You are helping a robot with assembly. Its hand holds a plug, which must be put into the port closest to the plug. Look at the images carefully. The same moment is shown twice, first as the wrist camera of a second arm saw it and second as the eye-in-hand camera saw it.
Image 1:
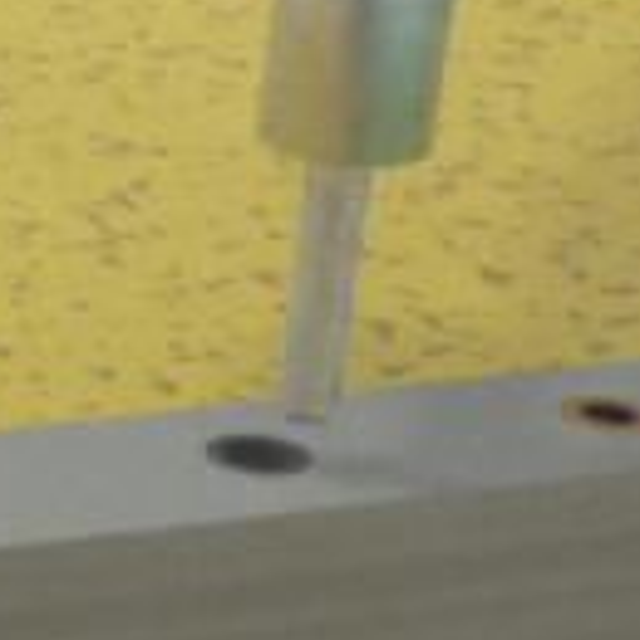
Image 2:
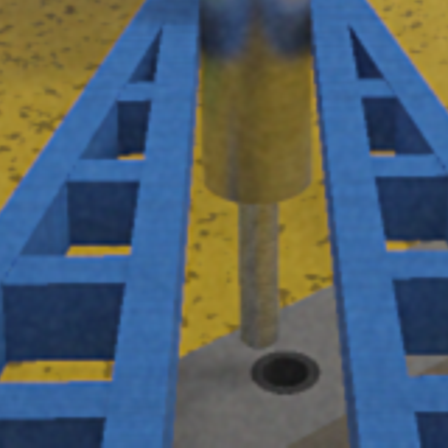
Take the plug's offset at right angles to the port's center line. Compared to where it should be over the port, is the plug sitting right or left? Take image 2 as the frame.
left
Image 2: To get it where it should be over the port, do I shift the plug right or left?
right
